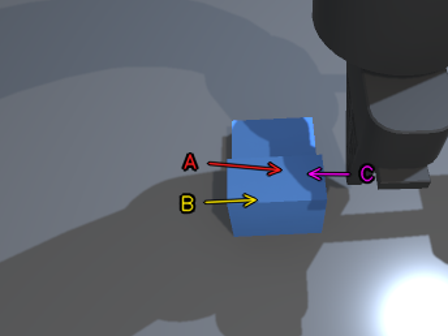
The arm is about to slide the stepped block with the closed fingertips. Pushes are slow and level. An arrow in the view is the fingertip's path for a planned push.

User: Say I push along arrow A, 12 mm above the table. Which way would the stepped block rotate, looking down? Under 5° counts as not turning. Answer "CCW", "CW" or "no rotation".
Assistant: CW
